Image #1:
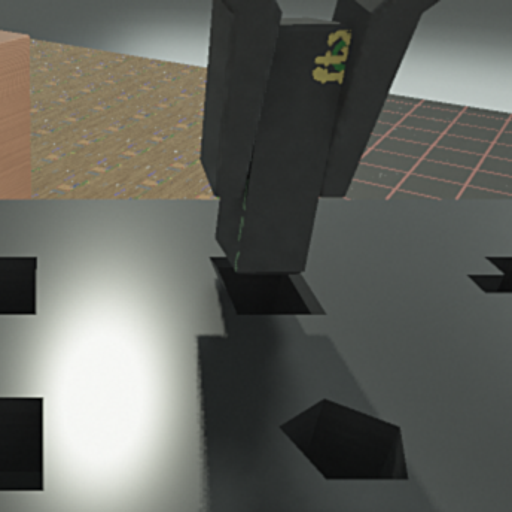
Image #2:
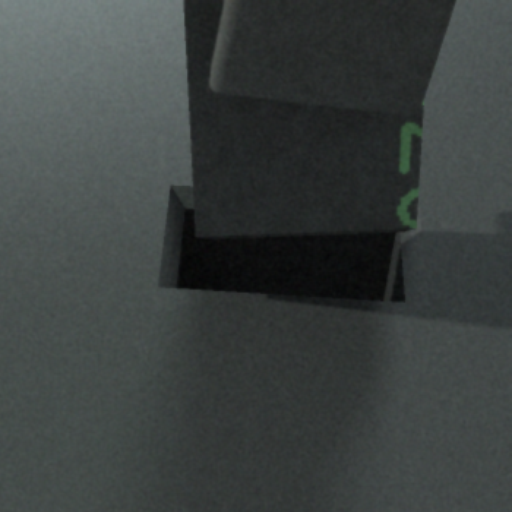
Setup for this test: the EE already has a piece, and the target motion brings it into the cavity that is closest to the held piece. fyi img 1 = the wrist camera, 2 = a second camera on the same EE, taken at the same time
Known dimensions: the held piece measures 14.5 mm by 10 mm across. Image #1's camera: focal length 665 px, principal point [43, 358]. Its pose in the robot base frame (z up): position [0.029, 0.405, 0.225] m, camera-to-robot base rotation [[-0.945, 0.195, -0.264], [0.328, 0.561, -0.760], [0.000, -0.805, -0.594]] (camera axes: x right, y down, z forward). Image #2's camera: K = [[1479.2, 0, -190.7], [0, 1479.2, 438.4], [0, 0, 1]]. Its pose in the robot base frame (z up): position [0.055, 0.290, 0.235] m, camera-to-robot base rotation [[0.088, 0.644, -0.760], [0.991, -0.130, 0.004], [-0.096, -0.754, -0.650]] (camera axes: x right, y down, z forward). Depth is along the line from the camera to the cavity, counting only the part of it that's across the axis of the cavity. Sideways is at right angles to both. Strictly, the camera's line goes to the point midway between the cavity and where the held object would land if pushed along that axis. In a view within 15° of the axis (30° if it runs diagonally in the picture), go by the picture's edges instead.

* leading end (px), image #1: [256, 258]
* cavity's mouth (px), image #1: [263, 283]
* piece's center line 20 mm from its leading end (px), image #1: [276, 126]
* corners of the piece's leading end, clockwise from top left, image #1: [219, 244], [271, 243], [296, 274], [239, 275]
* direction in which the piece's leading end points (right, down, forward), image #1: [0.01, 0.87, 0.50]
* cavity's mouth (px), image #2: [291, 240]
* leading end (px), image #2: [303, 202]
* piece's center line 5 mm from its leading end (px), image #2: [303, 141]
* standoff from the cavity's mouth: 4.7 mm
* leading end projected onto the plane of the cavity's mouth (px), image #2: [296, 257]
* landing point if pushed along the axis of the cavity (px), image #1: [250, 284]
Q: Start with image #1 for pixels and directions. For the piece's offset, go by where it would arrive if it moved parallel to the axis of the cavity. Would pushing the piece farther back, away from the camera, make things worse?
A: No
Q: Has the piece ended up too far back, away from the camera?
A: No
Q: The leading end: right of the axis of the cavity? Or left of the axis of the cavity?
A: left
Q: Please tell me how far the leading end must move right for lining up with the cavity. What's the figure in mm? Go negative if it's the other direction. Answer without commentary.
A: 2.0
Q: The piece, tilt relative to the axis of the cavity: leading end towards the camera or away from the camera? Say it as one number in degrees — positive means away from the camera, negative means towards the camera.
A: -6
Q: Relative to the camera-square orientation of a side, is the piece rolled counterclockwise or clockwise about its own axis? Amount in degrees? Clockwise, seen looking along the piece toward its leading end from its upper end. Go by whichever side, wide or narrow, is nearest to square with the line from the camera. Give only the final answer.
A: 18° counterclockwise
